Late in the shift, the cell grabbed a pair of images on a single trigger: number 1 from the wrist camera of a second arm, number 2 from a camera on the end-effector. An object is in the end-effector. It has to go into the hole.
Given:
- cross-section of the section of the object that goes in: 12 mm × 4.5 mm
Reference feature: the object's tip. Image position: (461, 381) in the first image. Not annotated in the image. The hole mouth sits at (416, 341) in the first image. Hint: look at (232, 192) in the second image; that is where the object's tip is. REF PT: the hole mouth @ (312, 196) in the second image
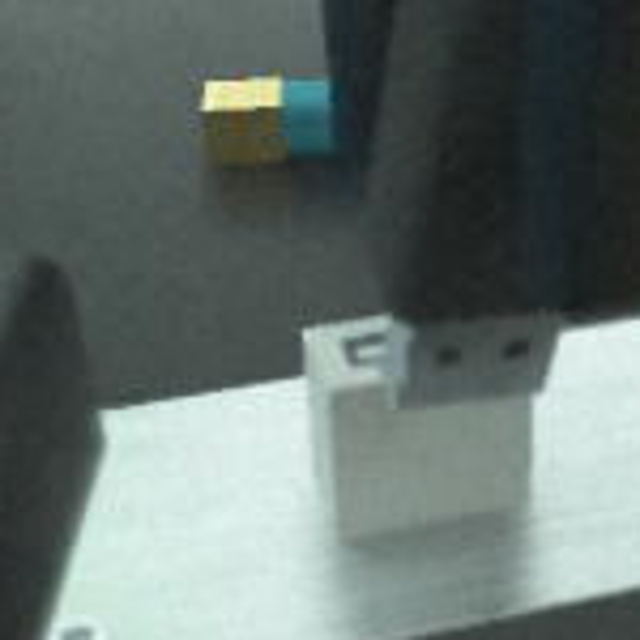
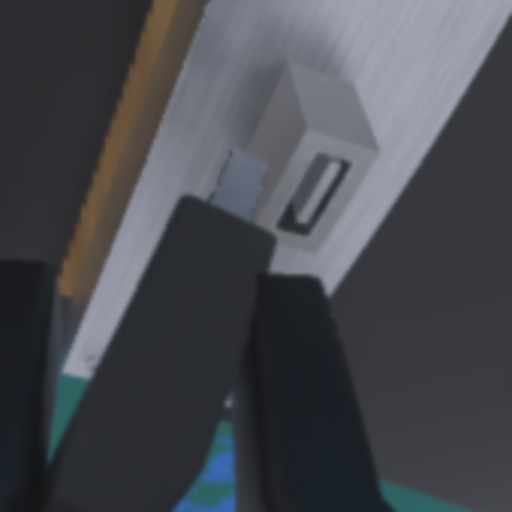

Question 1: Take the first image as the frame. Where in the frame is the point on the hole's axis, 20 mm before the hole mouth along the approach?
(410, 117)
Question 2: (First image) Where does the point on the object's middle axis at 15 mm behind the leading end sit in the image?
(495, 237)
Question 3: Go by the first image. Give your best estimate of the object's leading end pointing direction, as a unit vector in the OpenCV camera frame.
[-0.14, 0.75, 0.64]
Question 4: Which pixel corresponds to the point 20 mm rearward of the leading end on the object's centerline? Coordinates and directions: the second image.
(179, 322)
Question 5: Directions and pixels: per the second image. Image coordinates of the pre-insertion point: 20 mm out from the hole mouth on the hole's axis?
(340, 328)
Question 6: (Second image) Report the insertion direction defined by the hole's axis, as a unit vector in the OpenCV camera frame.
[0.08, -0.66, 0.75]
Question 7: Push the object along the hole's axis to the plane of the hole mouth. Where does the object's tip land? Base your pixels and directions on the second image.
(230, 179)
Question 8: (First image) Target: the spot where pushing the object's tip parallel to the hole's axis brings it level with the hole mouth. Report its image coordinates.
(462, 408)
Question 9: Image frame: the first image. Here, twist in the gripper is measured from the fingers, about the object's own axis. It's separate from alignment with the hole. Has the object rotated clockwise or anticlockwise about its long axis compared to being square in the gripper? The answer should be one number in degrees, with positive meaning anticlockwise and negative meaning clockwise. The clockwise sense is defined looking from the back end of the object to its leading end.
-14.3
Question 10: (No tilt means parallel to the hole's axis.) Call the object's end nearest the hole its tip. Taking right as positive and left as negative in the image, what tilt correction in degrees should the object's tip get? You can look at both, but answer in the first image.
9.2°
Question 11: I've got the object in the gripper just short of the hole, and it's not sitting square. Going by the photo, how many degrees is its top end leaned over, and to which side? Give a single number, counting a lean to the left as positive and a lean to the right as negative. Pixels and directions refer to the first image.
-9.2°
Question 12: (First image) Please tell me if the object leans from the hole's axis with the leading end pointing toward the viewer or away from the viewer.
Away
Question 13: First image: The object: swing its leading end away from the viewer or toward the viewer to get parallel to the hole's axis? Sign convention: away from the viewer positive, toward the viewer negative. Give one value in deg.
-15.2
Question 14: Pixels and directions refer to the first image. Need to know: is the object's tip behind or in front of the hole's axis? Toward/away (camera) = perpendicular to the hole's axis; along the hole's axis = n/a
In front
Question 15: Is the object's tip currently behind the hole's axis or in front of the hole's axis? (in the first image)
In front
